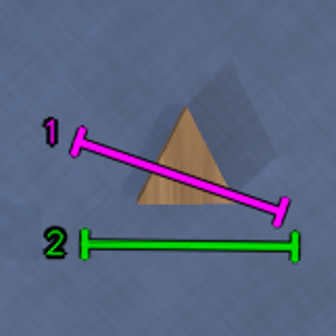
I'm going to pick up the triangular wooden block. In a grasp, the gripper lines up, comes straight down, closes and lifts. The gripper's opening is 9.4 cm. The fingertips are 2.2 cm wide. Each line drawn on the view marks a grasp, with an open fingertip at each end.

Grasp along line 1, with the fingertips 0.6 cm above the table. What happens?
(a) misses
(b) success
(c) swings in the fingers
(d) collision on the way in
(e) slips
b
